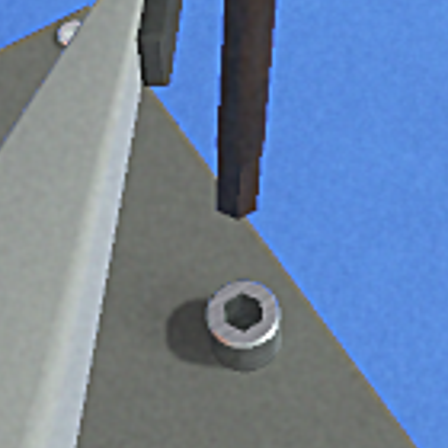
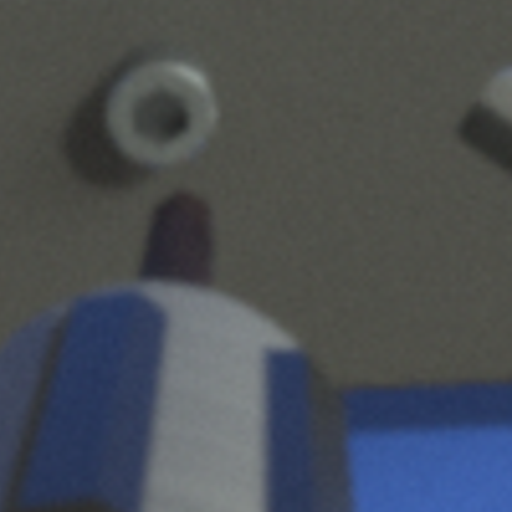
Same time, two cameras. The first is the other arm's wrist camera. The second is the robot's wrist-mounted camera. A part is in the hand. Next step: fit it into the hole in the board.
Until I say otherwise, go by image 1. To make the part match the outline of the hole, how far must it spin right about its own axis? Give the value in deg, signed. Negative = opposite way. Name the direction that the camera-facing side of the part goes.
0
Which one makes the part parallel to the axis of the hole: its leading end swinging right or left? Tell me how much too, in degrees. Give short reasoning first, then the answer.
Leading end at (236, 203)
30 mm back along its center line: (249, 14)
If it were straight, that would be at (223, 42)
The difference has a component of 28.4 px right
At about 9.95 px/mm, that's 28.4 / 9.95 = 2.9 mm
Its tail end leans asin(2.9 / 30) = 6° that way, so its leading end points left
Answer: Right, 6°
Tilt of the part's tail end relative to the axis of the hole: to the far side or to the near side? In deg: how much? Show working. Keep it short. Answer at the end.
If it were straight, the part would be seen about 32° from end-on
It's seen about 39° from end-on
Its tail end leans 39 - 32 = 7° to the far side, so its leading end points to the near side
Answer: Far side, 7°
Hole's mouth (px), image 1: (242, 311)
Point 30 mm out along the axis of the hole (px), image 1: (232, 186)
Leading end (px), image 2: (182, 220)
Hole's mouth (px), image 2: (160, 116)
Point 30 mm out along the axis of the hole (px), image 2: (172, 228)
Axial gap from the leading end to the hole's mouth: 27.7 mm
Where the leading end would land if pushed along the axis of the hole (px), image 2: (170, 117)
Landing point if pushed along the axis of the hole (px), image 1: (245, 317)
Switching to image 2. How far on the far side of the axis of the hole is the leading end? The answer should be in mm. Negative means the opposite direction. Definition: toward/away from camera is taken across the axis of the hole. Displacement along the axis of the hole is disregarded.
0.2
